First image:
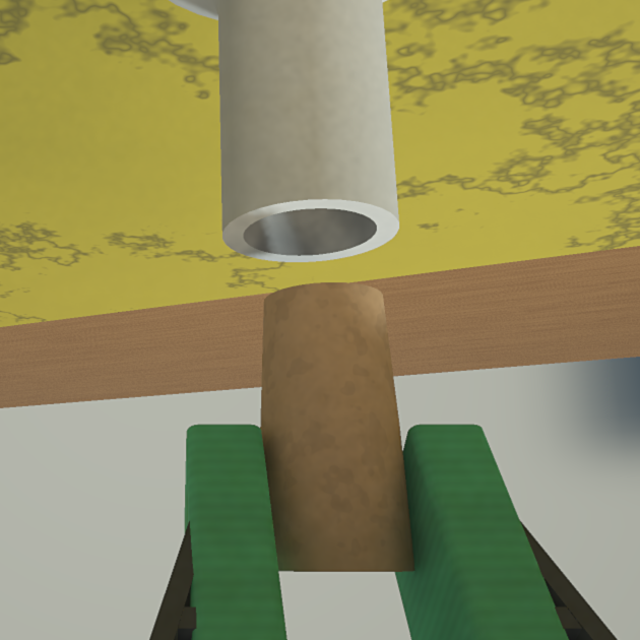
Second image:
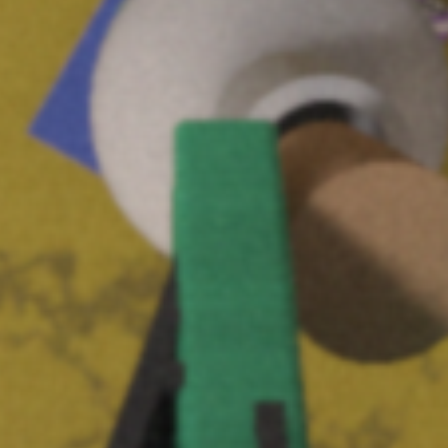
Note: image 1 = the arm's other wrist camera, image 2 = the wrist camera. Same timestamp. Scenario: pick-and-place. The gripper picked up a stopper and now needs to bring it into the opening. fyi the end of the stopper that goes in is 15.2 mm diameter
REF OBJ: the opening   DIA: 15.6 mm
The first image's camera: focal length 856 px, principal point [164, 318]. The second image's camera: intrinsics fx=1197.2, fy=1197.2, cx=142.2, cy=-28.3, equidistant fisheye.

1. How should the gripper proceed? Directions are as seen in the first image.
Move the stopper 1.2 mm to the left. Then slide it straight in.
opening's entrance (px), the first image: [309, 233]
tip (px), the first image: [322, 299]
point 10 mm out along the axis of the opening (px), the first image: [313, 315]
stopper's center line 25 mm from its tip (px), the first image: [333, 522]
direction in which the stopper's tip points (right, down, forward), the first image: [0.00, -0.97, 0.26]
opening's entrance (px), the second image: [324, 171]
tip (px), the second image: [325, 188]
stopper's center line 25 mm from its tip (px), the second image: [372, 249]
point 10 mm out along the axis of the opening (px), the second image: [339, 189]
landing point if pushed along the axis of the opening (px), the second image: [313, 173]
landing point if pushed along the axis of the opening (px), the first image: [319, 233]

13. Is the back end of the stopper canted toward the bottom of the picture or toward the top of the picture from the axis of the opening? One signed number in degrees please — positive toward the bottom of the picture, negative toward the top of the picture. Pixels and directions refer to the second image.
0
